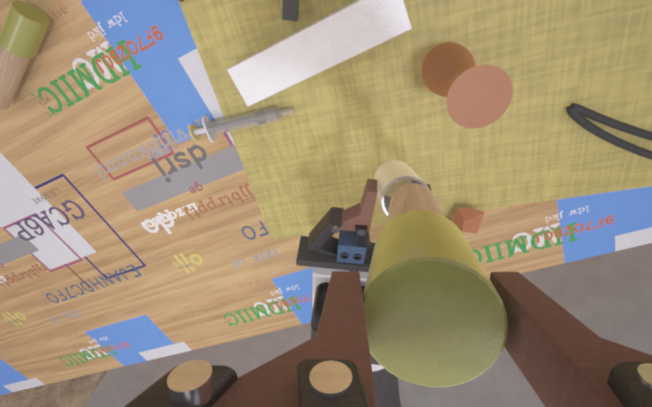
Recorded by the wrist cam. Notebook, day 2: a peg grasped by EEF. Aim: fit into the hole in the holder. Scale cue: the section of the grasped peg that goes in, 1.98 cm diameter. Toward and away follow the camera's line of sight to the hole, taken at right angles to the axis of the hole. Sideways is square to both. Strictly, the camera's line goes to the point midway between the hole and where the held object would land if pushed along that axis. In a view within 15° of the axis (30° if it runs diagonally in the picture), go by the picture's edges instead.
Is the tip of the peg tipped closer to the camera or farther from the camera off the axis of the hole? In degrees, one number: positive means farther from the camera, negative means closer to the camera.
+8

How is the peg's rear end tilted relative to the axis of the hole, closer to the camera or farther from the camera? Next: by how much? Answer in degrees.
Closer, 8°

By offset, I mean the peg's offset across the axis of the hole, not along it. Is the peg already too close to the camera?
No

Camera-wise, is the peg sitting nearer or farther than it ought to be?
farther

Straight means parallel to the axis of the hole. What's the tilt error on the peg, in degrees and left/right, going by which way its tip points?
5° right

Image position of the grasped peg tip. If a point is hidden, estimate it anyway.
(412, 205)

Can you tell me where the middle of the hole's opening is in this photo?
(406, 200)

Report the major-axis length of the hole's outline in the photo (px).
45 px

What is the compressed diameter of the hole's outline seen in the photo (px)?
42 px

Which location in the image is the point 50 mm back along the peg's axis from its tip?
(417, 238)

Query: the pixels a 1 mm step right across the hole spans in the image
2.2

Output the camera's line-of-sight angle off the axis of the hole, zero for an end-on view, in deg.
18°

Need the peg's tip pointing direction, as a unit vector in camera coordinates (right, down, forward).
[0.21, -0.20, 0.96]

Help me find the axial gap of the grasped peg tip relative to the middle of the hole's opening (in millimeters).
6.5 mm

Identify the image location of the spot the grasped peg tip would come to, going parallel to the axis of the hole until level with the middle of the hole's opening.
(410, 201)
